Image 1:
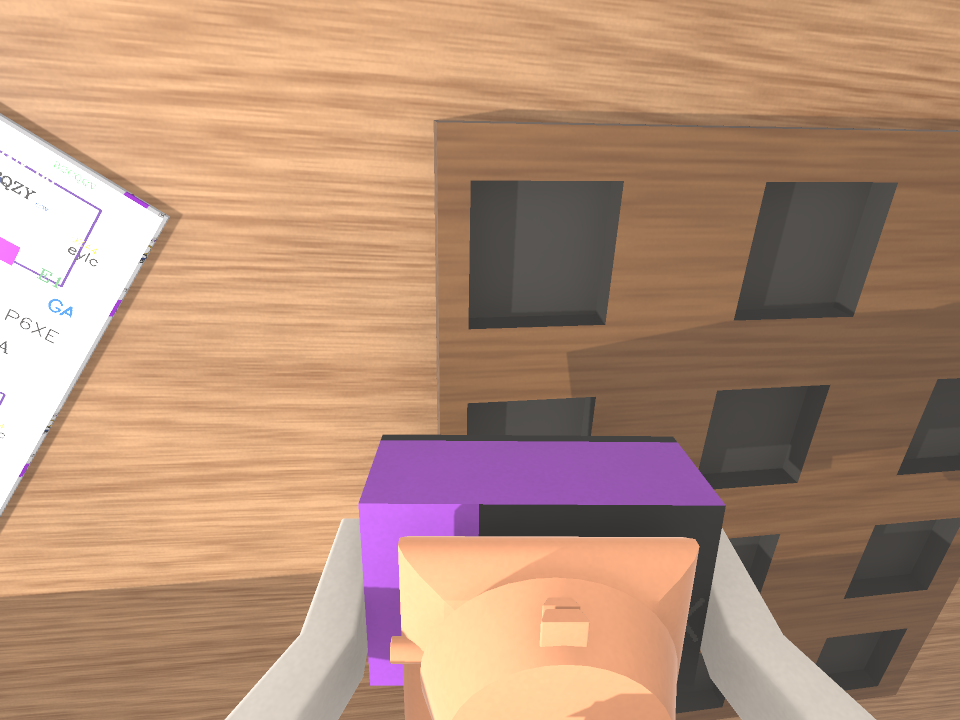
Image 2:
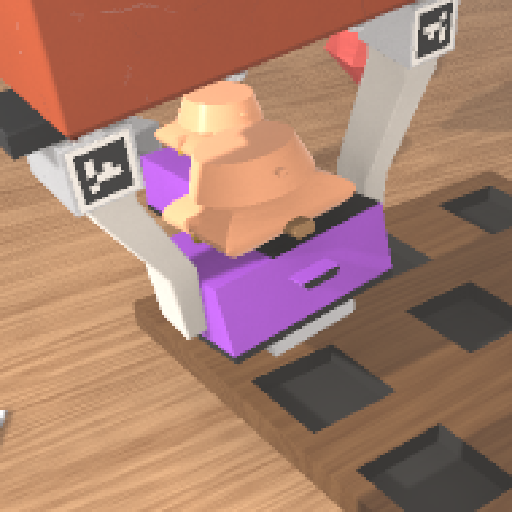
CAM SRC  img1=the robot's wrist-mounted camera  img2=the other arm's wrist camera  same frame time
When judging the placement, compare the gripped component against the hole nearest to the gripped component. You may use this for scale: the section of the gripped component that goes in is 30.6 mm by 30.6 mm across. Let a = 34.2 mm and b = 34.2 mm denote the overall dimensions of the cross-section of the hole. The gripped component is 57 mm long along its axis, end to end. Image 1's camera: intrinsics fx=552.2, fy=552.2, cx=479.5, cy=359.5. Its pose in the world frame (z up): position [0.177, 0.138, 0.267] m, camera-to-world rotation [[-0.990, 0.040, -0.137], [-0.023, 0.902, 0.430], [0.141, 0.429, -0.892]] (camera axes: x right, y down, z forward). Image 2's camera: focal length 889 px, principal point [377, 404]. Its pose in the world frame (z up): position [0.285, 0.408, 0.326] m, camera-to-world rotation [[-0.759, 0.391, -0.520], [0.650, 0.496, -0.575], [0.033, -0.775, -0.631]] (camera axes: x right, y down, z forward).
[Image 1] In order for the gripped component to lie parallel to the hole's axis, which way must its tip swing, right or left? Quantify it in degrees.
5° left
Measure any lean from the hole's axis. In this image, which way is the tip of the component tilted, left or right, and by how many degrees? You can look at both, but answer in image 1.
Right, 5 degrees
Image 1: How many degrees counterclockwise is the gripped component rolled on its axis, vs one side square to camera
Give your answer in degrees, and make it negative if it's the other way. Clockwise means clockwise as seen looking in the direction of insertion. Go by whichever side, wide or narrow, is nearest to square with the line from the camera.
-10
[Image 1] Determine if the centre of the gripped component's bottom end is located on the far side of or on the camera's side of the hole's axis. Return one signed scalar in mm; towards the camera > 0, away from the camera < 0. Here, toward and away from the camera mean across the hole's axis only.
9.8
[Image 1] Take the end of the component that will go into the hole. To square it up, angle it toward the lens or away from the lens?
Toward the lens
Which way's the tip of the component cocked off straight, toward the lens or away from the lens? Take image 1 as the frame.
Away
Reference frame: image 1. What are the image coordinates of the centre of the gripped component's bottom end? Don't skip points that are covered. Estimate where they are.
[521, 496]
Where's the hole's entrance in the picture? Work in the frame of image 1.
[528, 454]
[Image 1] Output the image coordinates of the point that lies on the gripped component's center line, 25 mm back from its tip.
[533, 572]
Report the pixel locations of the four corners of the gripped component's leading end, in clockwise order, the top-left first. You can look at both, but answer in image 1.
[456, 436], [591, 437], [582, 551], [456, 550]
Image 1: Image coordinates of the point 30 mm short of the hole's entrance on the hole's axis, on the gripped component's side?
[558, 532]
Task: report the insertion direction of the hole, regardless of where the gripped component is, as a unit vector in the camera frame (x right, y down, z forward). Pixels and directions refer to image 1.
[-0.14, -0.43, 0.89]
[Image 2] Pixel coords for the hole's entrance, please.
[323, 385]
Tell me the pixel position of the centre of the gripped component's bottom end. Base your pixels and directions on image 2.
[287, 317]
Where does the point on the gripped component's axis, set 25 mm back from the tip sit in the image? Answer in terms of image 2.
[269, 246]
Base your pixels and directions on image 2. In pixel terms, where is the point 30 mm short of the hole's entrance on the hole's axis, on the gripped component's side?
[322, 309]
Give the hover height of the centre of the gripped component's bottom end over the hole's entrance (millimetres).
26.1
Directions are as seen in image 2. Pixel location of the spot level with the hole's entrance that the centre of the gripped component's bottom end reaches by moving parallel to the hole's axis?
[289, 383]
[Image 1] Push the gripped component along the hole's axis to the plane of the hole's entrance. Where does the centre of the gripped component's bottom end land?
[501, 432]
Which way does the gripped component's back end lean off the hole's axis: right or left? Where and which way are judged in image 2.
left
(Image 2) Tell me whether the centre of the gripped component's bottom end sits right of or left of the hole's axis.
left
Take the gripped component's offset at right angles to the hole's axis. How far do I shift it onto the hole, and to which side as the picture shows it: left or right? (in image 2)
10.9 mm to the right
